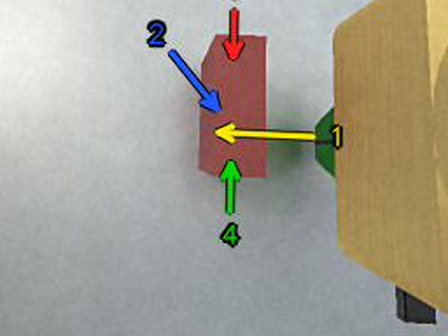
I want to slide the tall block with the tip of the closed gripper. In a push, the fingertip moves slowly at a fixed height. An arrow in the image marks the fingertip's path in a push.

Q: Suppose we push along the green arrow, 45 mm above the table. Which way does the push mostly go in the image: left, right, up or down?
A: up

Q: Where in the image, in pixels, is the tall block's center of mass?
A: (228, 110)

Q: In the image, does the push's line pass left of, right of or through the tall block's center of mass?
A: Through it

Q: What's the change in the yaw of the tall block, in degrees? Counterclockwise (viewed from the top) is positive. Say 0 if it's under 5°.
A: 0
